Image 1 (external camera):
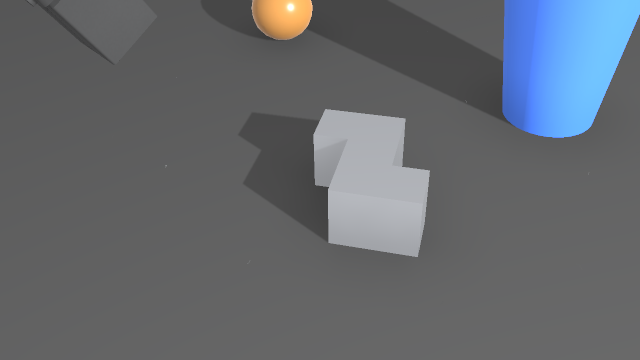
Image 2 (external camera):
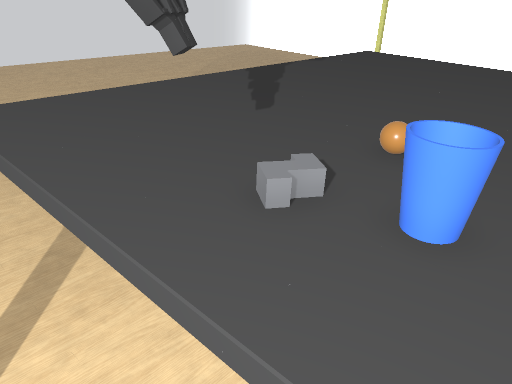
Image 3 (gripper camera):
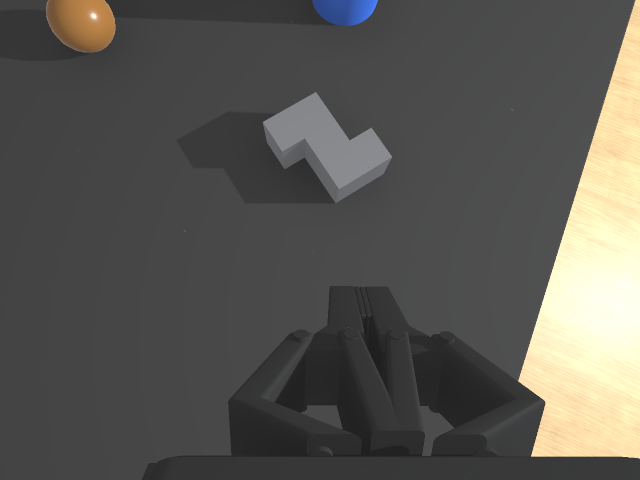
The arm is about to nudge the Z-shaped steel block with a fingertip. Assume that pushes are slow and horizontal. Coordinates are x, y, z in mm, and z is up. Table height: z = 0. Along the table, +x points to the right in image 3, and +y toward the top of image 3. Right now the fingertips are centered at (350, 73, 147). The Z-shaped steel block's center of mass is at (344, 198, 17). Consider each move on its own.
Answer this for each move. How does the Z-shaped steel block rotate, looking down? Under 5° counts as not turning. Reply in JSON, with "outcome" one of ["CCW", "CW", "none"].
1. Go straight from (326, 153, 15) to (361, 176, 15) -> {"outcome": "CCW"}
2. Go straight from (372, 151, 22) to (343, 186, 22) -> {"outcome": "CW"}
